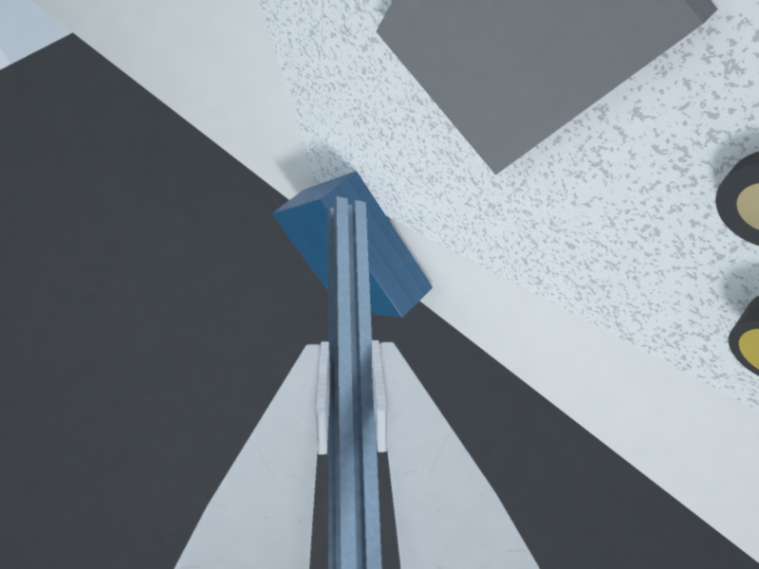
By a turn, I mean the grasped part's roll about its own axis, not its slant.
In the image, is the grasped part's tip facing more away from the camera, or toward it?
away
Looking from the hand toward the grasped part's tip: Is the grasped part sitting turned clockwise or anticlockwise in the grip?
clockwise
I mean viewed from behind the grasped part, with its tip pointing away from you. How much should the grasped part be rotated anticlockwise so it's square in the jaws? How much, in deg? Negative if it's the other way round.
19.5
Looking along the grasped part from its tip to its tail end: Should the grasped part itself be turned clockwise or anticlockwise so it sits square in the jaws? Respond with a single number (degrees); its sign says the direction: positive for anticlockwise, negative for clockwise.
-19.5
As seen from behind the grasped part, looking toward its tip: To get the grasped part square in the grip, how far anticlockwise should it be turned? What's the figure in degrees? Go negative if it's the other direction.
19.5
